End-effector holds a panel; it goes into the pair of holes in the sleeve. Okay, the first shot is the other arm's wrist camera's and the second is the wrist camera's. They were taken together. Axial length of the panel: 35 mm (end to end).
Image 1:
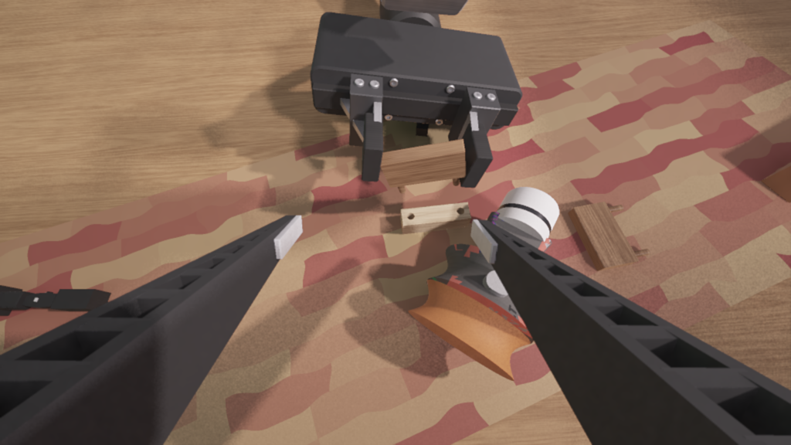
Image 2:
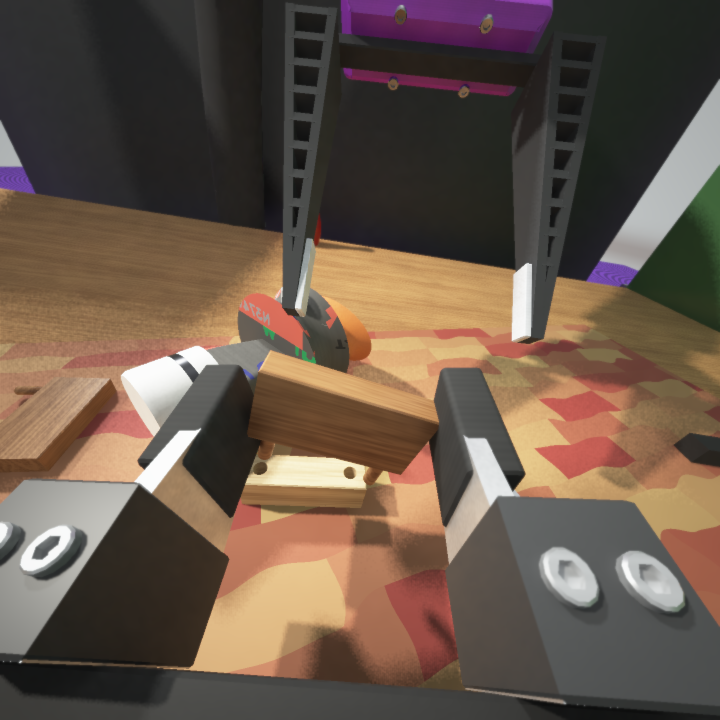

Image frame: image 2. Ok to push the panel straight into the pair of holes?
Not yet. Swing the panel's tail end 12 deg left, pivoting on its bottom. Roll it 5 deg counterclockwise, as seen from its tail end. Shift the panel 3.9 mm left and 9.7 mm to the far side. Then push it straight in.
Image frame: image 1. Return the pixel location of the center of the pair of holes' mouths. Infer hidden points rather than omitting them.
(435, 213)
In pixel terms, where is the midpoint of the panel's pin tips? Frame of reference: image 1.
(429, 187)
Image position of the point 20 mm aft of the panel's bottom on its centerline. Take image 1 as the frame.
(424, 169)
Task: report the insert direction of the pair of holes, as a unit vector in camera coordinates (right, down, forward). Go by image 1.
[0.02, 0.43, 0.90]
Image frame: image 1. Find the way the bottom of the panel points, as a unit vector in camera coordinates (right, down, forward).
[0.22, 0.40, 0.89]
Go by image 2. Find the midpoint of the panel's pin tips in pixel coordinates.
(318, 467)
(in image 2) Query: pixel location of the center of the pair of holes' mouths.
(306, 470)
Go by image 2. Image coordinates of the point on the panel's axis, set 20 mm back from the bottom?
(337, 427)
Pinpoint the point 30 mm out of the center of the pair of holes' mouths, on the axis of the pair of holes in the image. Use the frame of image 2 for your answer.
(309, 416)
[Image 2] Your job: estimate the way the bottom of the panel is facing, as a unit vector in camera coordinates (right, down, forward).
[-0.34, 0.76, 0.56]
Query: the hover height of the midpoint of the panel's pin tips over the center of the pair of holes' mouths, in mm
17.7 mm
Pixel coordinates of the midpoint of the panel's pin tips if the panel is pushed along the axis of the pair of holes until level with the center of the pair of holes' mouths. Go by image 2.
(315, 496)
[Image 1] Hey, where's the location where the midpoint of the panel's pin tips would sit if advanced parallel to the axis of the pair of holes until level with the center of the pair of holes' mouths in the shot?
(426, 201)
